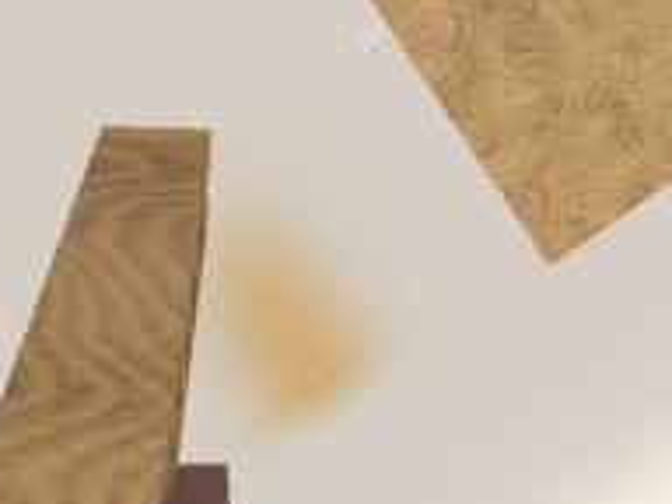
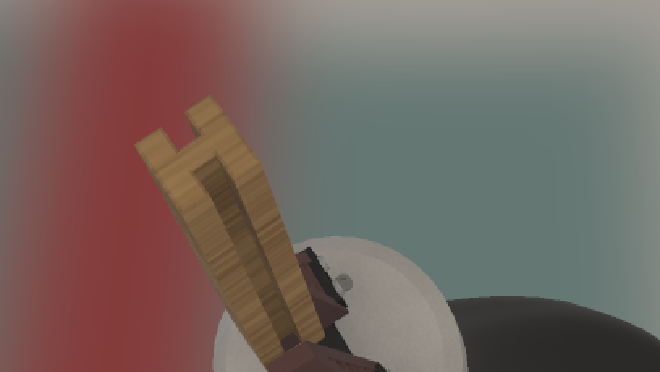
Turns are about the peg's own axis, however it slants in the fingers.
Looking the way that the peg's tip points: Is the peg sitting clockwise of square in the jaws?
yes

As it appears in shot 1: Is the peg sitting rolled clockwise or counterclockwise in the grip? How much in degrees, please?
clockwise, 5°

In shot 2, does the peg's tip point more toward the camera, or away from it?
toward

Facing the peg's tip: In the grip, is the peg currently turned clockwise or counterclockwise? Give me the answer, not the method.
counterclockwise
